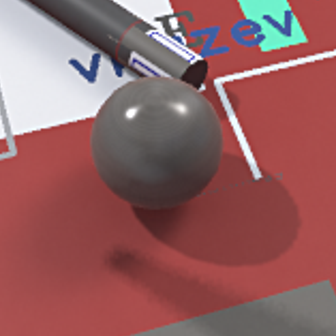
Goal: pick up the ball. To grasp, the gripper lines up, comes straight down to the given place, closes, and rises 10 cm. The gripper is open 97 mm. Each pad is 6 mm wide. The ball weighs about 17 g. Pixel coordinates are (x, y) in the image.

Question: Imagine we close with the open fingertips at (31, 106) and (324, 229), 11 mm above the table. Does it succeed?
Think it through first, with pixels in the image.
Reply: Way in: clear.
The fingers overlap it by 27 mm from their tips.
Width at the pads: 37 mm
Once gripped, the pads press on it head-on.
Weight: about 17 g
Center of mass: (157, 142), 1 mm horizontally from the middle of where it's gripped
The pads can hold that.
Answer: Yes
